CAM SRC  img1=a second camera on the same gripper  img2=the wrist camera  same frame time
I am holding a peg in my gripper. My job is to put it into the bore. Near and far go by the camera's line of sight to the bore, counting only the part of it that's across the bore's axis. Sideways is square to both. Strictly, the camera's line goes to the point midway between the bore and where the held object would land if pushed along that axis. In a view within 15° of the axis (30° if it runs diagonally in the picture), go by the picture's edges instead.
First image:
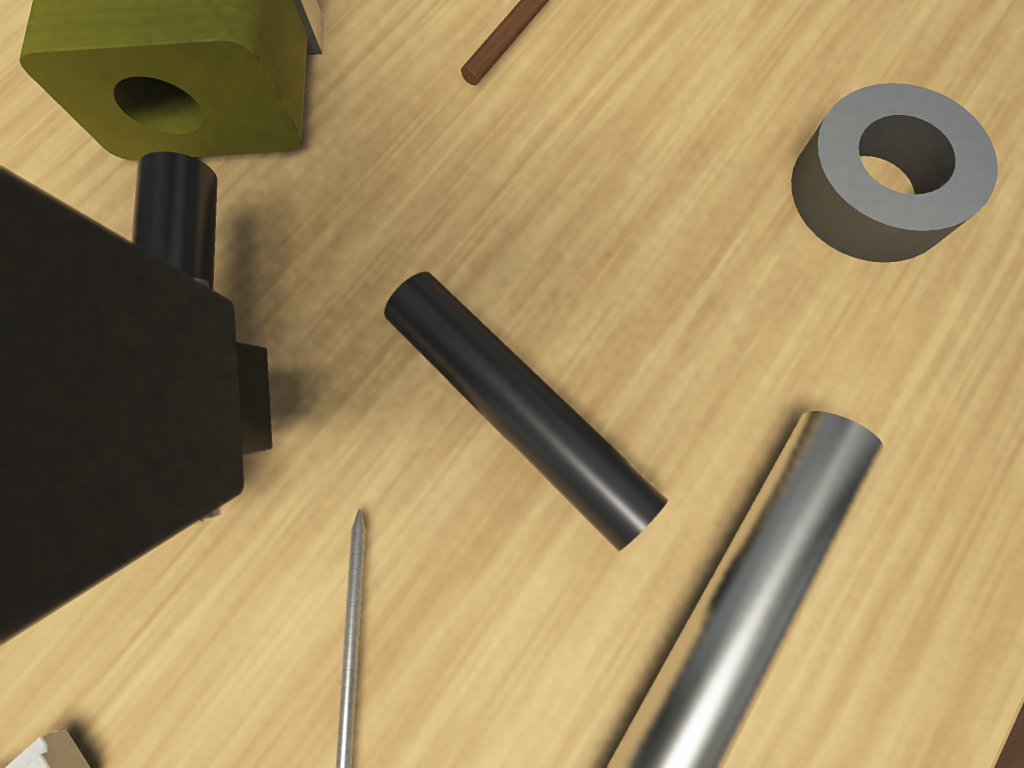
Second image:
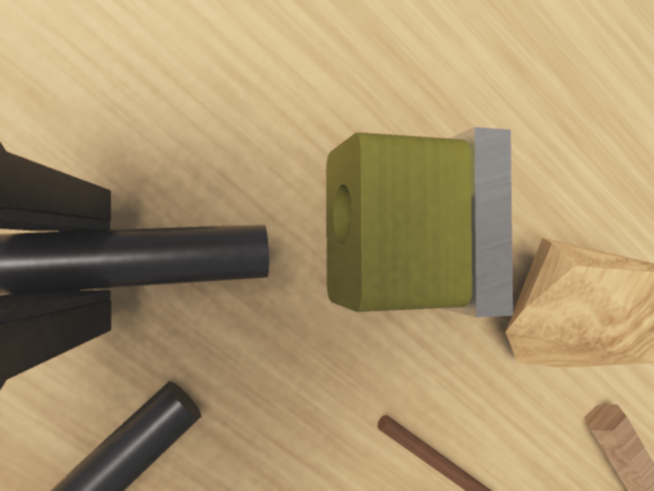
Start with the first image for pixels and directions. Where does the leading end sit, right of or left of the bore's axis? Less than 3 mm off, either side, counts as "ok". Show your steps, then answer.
Leading end at (178, 174), bore at (159, 106)
Gap along the axis ≈ 25.1 mm
Pushed straight in, it lands at (190, 80)
Its miss has a component of 26.9 px right
Scale that way ≈ 5.11 px/mm
Offset = 26.9 / 5.11 = 5.3 mm
Answer: right
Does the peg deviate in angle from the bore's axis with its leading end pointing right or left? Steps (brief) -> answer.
Leading end at (178, 174)
20 mm back along its center line: (173, 257)
If it were straight, that would be at (168, 256)
The difference has a component of 5.6 px right
At about 5.63 px/mm, that's 5.6 / 5.63 = 1.0 mm
Its back end leans asin(1.0 / 20) = 3° that way, so its leading end points left
Answer: left
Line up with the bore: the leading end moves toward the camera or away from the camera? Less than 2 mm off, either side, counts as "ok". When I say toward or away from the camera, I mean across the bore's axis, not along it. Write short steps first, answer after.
The first image: leading end at (178, 174), bore at (159, 106)
The second image: leading end at (265, 250), bore at (342, 214)
Let g be the gap along the axis, d the offset away from the first image's camera, and s the offset to the right in the first image
s ≈ 5.3 mm
In the first image it looks 12.2 mm out along the axis: 0.79 g + 0.61 d - 0.01 s = 12.2
In the second image it looks 10.7 mm across the axis (down is positive): -0.49 d + 0.87 s = 10.7
Solving: g = 25.1 mm, d = -12.4 mm
Answer: away
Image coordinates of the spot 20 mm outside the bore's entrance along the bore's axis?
(149, 178)
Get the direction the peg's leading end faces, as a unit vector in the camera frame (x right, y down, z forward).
[-0.10, -0.96, 0.26]
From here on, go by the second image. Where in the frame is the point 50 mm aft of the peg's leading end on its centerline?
(69, 260)
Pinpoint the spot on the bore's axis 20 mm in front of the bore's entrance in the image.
(279, 213)
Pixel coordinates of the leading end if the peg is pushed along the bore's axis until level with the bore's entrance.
(349, 250)
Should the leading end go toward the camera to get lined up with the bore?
no
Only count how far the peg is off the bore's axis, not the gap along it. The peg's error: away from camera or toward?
Toward the camera.
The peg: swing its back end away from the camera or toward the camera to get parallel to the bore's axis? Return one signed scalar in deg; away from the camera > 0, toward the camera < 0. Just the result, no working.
-1
